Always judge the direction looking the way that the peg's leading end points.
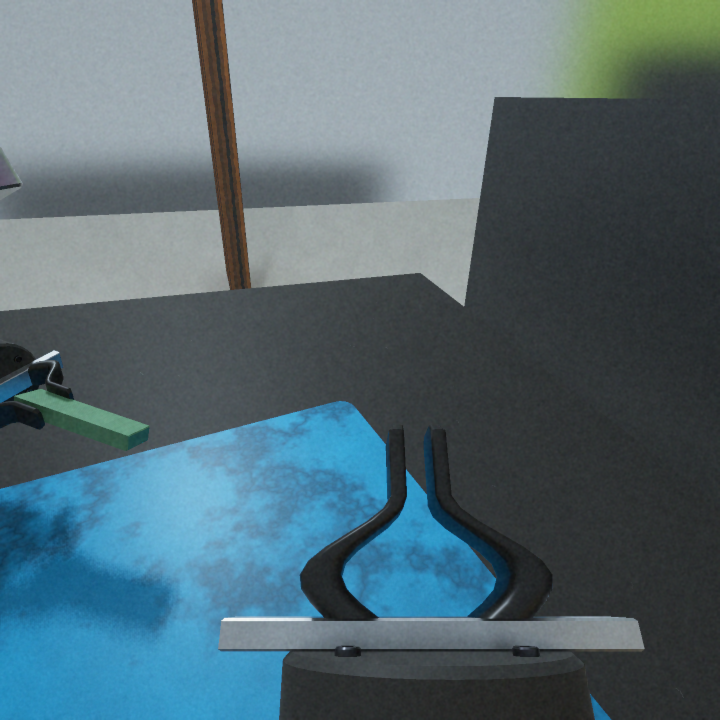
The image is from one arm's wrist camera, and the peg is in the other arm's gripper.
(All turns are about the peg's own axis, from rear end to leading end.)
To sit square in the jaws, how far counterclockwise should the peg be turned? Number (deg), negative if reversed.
-19
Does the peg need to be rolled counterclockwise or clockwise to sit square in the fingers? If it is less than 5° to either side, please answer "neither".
Clockwise
